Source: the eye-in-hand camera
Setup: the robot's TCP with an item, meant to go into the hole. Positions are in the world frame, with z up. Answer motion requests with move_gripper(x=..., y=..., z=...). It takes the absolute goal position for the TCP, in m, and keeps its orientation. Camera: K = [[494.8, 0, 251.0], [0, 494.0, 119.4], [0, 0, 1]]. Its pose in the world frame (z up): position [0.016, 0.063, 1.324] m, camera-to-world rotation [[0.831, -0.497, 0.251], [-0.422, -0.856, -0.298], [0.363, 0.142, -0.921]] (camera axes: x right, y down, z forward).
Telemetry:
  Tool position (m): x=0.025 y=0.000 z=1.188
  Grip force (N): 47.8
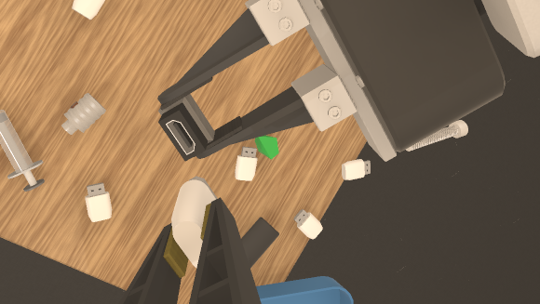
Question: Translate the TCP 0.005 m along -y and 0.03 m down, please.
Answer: move_gripper(x=0.025, y=-0.005, z=1.158)
